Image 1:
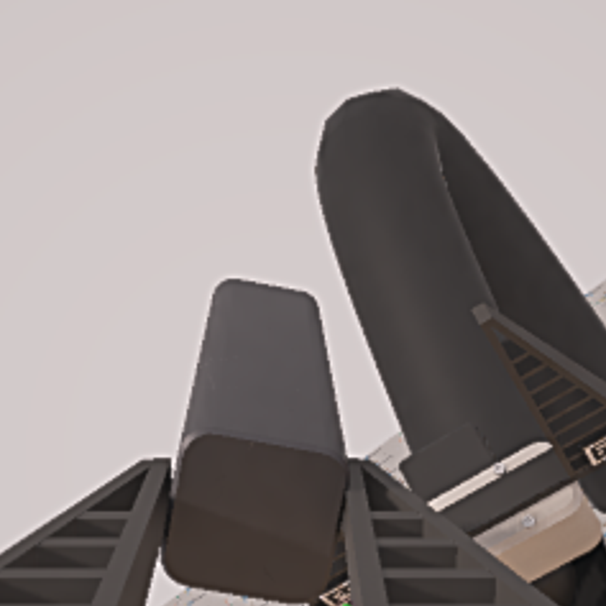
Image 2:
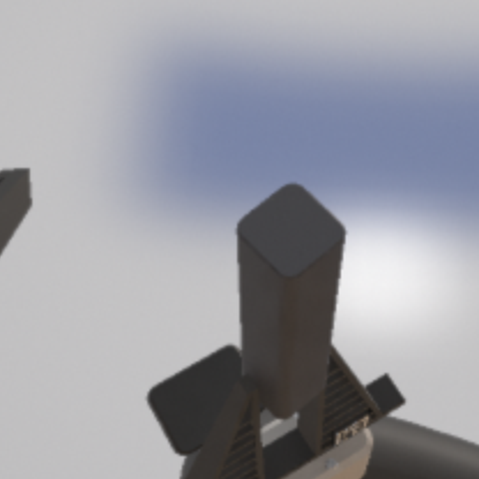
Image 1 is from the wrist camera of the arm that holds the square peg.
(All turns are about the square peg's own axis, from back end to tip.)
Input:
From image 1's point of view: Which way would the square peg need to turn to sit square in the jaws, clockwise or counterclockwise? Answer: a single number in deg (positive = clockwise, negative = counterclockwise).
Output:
-11

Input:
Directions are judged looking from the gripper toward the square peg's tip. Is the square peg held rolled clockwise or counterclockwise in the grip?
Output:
Clockwise
